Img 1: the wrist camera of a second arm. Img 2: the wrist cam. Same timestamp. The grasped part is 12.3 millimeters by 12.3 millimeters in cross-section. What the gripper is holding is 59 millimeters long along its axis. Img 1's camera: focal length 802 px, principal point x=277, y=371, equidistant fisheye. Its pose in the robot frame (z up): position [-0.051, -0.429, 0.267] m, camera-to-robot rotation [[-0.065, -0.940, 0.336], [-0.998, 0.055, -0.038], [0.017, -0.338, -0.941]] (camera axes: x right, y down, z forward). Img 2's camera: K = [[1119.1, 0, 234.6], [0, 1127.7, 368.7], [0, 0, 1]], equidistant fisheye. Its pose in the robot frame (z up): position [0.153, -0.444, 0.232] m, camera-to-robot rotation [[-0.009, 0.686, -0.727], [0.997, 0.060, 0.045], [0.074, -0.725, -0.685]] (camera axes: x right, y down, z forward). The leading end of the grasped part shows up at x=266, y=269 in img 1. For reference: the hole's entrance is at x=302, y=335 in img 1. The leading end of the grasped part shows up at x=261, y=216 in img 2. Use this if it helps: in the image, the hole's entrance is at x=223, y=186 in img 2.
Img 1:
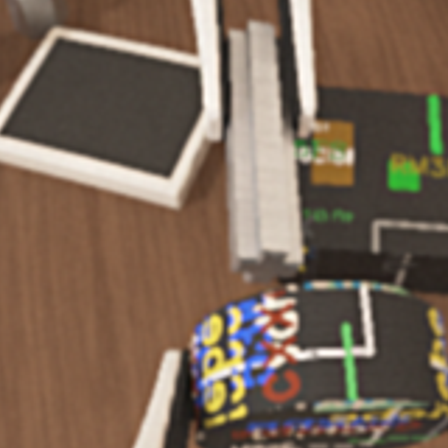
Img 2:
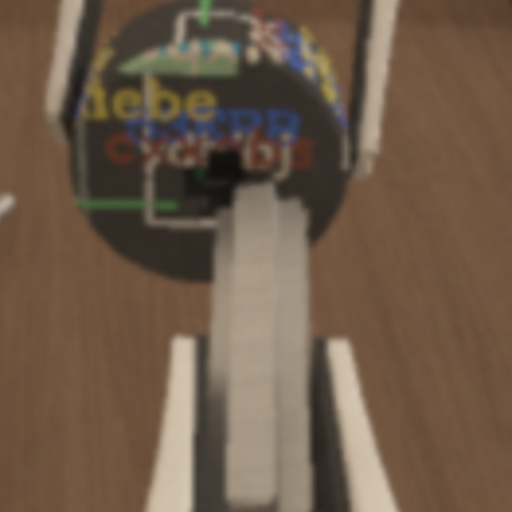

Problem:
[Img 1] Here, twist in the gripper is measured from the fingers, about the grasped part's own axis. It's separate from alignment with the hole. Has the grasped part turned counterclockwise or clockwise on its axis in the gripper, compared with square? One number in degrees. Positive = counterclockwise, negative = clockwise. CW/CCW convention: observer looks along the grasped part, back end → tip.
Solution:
13

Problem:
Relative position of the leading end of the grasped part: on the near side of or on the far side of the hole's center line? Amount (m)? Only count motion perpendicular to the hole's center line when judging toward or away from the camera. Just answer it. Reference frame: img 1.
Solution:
0.0031 m to the near side

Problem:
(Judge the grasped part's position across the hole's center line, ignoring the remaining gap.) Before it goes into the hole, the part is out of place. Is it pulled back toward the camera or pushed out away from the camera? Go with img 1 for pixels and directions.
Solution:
Pulled back

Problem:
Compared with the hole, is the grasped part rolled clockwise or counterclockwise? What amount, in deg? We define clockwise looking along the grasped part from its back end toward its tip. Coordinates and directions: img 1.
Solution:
13 degrees counterclockwise

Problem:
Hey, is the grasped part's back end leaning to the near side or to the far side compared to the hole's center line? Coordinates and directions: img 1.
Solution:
far side

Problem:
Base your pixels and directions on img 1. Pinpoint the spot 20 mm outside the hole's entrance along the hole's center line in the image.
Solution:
x=294, y=237

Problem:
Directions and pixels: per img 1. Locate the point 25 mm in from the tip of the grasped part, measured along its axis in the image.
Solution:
x=260, y=160

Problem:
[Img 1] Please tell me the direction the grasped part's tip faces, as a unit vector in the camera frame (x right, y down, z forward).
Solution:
[0.06, 0.93, -0.35]

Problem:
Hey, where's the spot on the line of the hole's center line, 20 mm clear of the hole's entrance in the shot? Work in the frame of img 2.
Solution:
x=221, y=259

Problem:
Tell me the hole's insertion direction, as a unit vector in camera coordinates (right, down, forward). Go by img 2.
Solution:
[0.01, -0.66, 0.75]

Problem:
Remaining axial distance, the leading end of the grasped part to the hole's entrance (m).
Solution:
0.0121 m

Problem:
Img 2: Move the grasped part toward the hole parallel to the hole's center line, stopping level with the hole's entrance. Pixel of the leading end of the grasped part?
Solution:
x=260, y=173

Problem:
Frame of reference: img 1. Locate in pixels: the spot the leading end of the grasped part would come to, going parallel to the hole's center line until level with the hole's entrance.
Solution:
x=271, y=331

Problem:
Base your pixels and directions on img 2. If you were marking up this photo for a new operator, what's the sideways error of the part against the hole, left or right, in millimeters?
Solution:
Right, 5.9 mm

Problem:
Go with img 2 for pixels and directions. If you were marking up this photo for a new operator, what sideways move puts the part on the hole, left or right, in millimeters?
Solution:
Left, 5.9 mm
